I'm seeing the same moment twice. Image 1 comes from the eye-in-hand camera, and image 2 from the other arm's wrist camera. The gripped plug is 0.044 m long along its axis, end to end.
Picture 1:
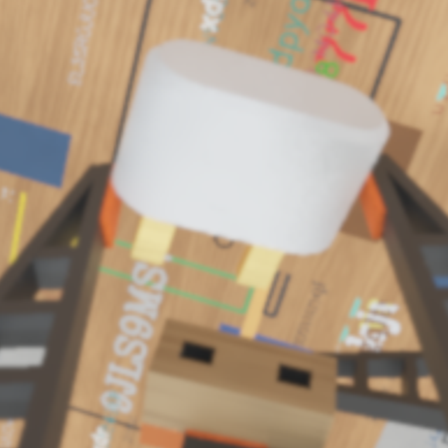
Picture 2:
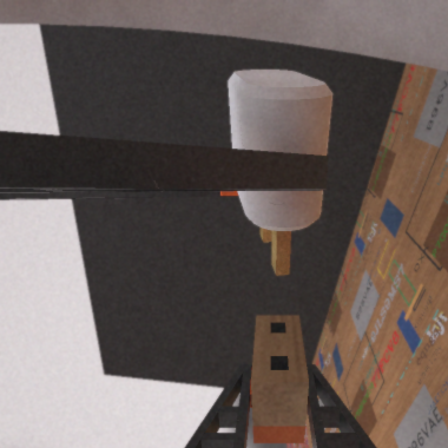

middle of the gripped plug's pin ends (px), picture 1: (199,268)
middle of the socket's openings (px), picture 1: (245,364)
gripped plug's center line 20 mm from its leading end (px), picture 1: (229,192)
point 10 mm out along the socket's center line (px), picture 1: (253,332)
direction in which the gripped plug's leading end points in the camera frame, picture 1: [-0.30, 0.81, 0.51]
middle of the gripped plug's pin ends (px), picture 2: (273,253)
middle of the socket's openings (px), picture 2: (278,343)
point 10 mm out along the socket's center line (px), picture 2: (279,316)
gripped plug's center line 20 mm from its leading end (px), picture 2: (273,187)
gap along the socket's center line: 26 mm
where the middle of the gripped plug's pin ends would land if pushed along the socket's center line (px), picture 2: (273,324)
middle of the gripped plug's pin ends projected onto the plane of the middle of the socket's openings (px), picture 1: (184,356)

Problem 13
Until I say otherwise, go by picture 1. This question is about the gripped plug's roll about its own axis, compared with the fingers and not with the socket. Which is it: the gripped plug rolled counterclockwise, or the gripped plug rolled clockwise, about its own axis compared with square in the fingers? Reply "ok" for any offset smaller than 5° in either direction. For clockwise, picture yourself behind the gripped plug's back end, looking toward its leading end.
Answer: ok

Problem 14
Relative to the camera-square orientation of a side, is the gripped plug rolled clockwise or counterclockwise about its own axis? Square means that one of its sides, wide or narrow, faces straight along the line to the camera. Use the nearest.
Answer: counterclockwise

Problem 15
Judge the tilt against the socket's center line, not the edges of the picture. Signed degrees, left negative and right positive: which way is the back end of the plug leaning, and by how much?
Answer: +10.0°

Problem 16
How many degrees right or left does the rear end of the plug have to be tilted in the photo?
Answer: 10.0° left.

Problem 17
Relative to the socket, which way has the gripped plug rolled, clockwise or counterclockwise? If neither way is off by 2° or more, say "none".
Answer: counterclockwise

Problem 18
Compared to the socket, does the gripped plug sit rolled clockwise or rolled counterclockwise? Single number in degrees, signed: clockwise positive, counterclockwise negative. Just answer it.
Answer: -10.8
